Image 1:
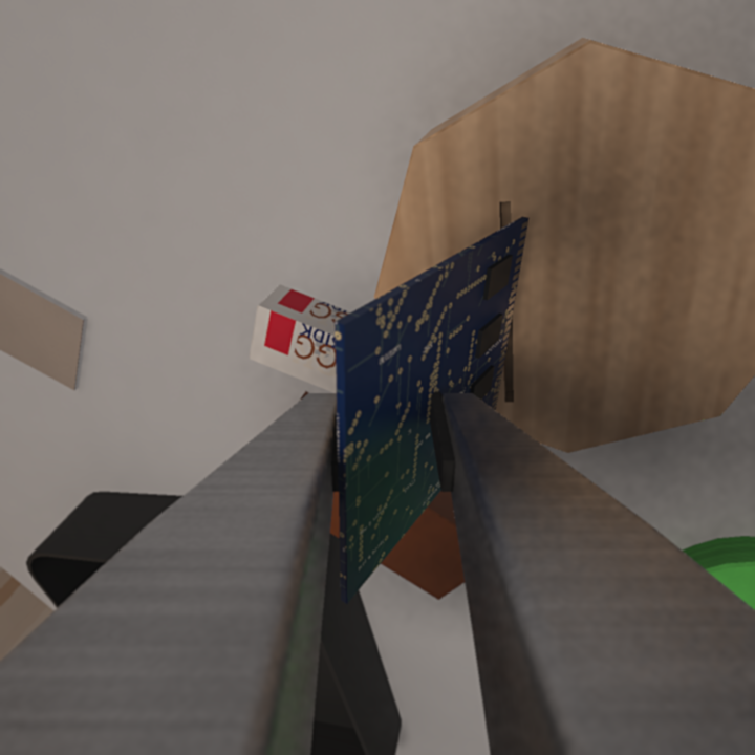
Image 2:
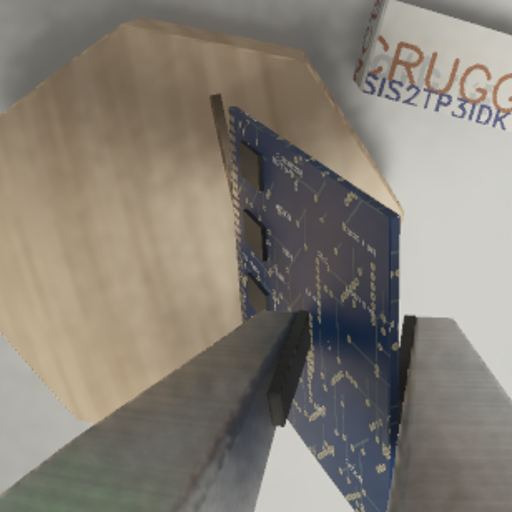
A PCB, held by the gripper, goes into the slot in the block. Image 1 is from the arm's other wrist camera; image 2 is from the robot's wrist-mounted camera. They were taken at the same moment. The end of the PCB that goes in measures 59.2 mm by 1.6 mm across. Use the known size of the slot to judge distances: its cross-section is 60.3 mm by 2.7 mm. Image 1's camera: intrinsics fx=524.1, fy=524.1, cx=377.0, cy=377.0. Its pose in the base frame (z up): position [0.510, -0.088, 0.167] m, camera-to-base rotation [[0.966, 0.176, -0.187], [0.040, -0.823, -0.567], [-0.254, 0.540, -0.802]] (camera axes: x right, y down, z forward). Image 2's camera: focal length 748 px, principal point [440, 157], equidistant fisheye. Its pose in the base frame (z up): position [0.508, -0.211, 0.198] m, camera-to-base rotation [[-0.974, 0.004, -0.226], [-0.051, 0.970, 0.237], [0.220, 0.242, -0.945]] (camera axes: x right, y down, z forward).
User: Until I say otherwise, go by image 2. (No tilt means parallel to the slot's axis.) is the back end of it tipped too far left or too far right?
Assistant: right

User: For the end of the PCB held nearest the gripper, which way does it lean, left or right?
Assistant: right

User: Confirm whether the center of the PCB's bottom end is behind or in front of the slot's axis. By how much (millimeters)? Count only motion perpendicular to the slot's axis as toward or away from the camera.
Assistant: behind, 0.2 mm

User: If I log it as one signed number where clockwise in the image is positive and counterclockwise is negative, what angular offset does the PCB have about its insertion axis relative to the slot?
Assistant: 9°
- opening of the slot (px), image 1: [507, 312]
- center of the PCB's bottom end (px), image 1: [506, 333]
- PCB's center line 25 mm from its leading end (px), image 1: [462, 374]
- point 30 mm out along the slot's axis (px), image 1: [500, 370]
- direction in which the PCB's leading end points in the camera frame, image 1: [0.56, -0.42, 0.71]
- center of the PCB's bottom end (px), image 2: [239, 241]
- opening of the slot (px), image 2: [242, 221]
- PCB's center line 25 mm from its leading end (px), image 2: [280, 288]
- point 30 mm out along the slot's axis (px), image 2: [238, 271]
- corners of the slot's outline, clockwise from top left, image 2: [209, 95], [220, 93], [276, 334], [265, 336]
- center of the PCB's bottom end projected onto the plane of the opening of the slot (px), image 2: [241, 222]
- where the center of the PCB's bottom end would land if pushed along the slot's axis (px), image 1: [508, 312]

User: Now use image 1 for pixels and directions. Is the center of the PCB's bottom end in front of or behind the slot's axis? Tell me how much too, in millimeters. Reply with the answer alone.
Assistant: in front, 0.2 mm

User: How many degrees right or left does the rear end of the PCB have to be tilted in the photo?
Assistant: 19° right.

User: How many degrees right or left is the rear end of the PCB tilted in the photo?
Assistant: 19° left.
